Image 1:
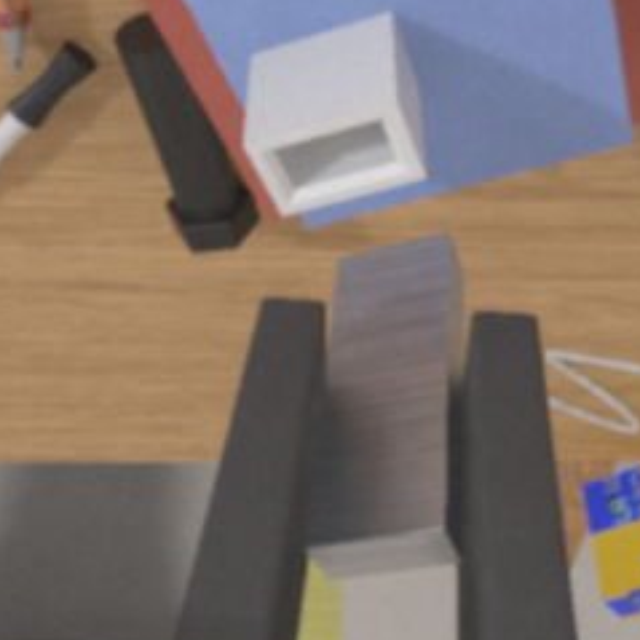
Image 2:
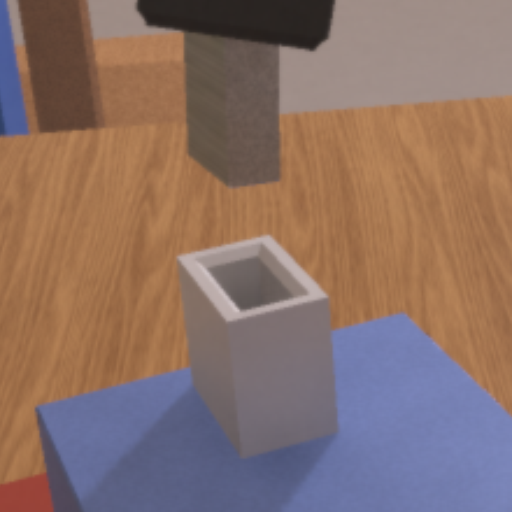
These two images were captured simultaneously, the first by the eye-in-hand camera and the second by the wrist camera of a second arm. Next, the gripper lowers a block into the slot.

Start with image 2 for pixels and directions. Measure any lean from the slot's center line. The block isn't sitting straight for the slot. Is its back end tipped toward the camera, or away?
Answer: Away
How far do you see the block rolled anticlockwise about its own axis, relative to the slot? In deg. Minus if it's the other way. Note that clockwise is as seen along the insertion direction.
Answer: 2
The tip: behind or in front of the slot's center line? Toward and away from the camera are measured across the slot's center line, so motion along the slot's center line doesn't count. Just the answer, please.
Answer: In front
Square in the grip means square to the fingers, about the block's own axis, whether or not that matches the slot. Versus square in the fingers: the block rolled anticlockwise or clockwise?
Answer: Anticlockwise
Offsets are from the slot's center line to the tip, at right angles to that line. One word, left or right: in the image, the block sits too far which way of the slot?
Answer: left
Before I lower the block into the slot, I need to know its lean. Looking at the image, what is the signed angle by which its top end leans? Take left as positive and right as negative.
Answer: -4°
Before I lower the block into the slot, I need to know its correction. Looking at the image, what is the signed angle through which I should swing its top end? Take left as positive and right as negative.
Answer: 4°
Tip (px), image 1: x=401, y=263
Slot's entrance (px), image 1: x=336, y=162
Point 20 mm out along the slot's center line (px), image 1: x=336, y=266
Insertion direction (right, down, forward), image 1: [-0.02, -0.80, 0.60]
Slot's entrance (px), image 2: x=249, y=275
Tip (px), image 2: x=232, y=168
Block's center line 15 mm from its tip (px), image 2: x=229, y=49
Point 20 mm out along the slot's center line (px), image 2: x=235, y=137
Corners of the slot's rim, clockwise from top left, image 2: x=204, y=259, x=256, y=247, x=297, y=292, x=242, y=306
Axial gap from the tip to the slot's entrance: 19.1 mm
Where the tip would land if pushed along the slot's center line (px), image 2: x=246, y=304
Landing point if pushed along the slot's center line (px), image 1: x=396, y=164
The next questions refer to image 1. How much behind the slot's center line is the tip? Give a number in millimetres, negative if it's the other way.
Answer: 0.7
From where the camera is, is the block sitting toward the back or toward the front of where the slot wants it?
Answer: back
